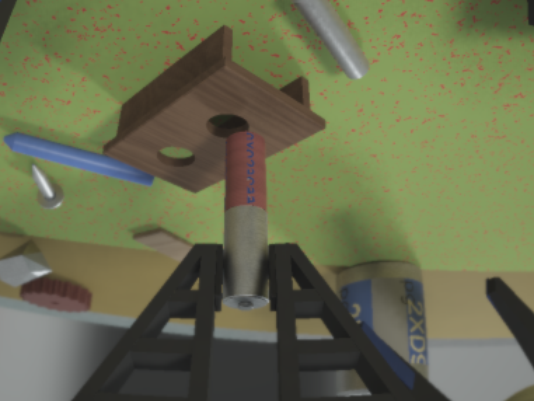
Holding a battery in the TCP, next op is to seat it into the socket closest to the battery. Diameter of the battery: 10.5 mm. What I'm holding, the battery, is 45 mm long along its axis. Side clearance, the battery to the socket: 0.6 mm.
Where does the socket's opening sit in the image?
(227, 126)

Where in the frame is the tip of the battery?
(245, 141)

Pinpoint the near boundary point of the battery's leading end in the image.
(246, 130)

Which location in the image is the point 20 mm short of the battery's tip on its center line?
(245, 209)

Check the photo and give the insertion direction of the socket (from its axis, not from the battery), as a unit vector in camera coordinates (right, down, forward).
[0.07, -0.85, 0.53]

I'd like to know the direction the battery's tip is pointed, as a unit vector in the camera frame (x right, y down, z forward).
[0.04, -0.83, 0.56]

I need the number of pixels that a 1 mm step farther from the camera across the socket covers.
2.1

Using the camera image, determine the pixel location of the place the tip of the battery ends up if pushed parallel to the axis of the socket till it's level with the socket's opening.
(245, 125)

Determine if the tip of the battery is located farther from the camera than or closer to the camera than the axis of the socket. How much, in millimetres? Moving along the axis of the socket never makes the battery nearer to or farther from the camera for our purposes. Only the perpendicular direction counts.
0.9 mm closer

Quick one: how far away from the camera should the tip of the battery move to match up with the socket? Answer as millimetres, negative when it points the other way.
0.9

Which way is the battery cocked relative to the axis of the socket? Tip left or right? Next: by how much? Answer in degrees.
2° left

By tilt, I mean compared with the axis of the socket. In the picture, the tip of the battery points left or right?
left
